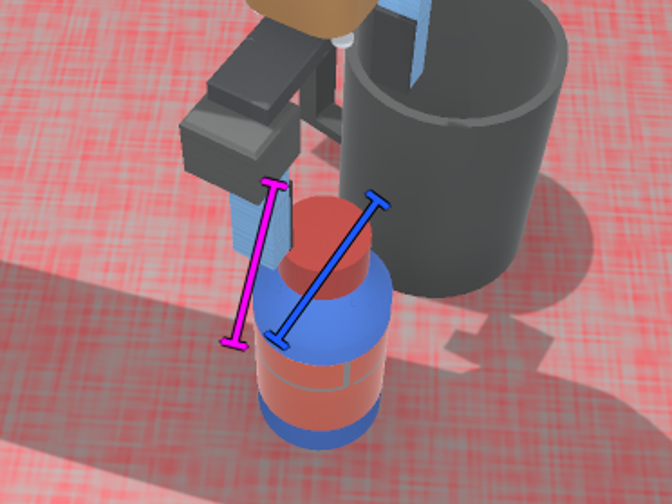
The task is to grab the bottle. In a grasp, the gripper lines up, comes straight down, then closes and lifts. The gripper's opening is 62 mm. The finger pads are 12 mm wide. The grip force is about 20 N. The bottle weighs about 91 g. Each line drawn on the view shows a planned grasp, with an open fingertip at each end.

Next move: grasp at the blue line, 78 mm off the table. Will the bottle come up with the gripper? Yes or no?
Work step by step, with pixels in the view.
Open fingertips: (276, 340) and (377, 199)
Way in: clear.
The fingers overlap it by 20 mm from their tips.
Width at the pads: 31 mm
Once gripped, the pads press on it about 30° from head-on.
Weight: about 91 g
Center of mass: (321, 332), 1 mm horizontally from the middle of where it's gripped
The pads can hold that.
Answer: Yes
